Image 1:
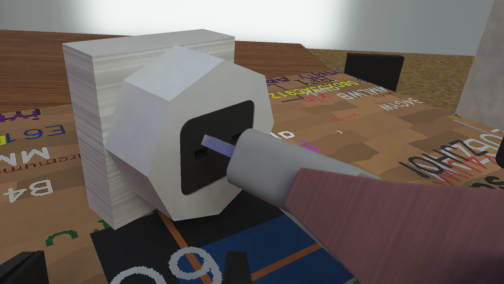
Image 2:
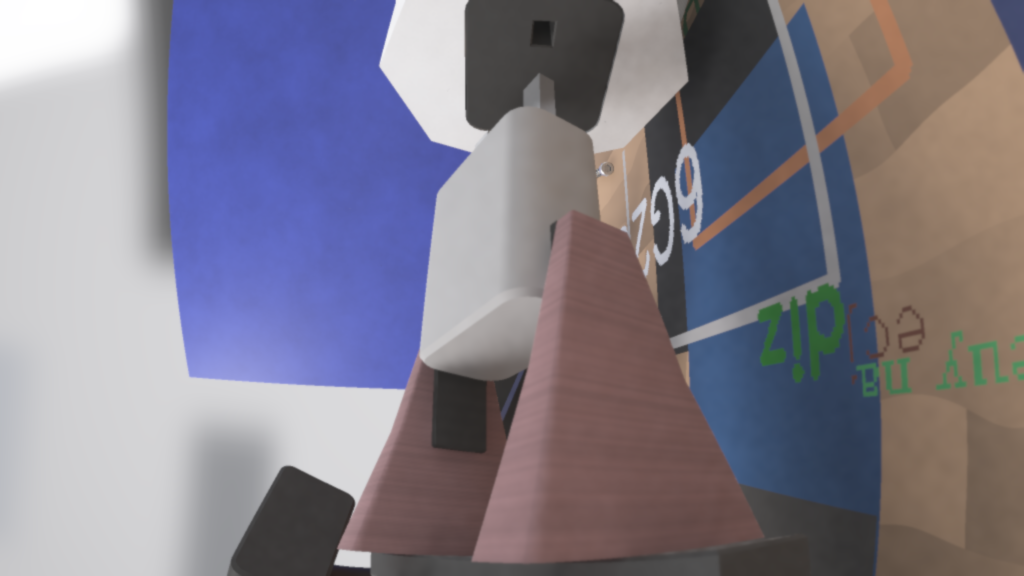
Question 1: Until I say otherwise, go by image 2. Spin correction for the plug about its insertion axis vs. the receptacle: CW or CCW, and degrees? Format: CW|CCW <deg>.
CCW 30

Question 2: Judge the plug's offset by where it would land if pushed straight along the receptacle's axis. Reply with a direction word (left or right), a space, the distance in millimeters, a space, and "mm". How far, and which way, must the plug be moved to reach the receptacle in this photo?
right 6.9 mm

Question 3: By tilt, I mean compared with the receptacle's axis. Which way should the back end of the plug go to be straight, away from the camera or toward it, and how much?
Away from the camera, 2 degrees.

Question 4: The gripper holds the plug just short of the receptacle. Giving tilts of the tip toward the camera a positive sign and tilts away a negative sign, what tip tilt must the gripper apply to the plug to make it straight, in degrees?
+2°

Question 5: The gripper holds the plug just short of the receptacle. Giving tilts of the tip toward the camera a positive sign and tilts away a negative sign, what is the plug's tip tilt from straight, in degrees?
-2°

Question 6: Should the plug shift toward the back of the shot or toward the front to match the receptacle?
Toward the front

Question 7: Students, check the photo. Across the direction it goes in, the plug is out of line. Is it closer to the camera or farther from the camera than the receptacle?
Farther

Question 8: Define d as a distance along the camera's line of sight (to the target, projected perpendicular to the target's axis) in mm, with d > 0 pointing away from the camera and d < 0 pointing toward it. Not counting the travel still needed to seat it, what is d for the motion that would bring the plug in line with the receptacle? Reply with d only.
-6.1
